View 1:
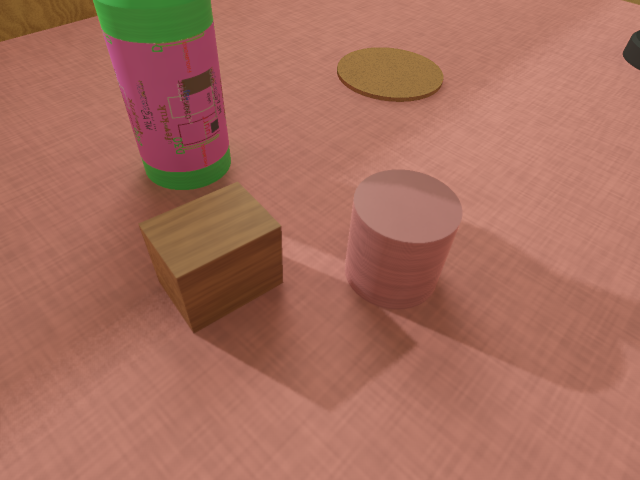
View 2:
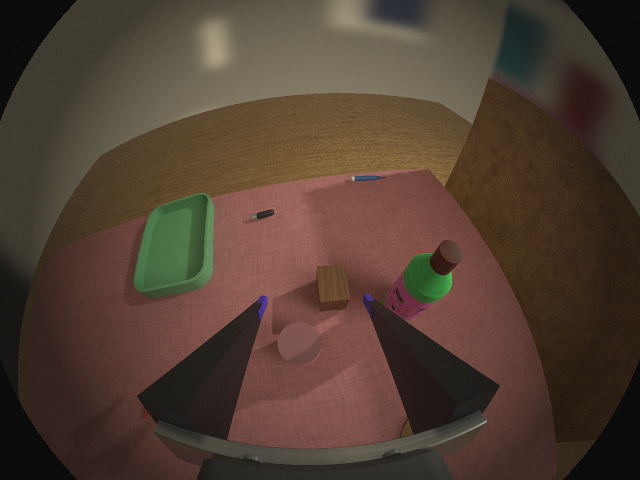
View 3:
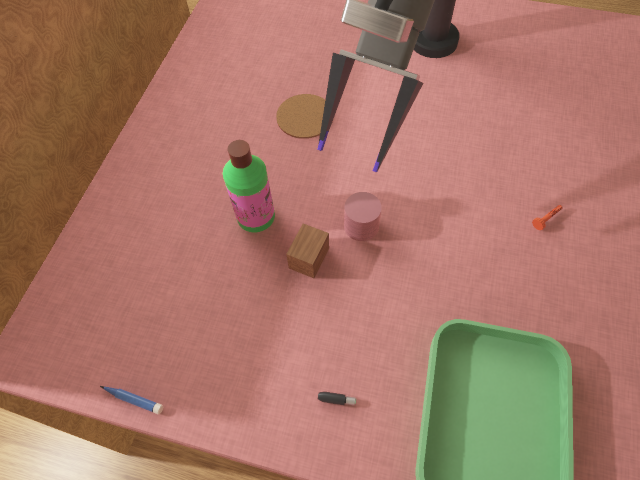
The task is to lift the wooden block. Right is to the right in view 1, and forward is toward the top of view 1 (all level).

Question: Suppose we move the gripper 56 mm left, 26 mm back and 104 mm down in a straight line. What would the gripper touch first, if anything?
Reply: Nothing
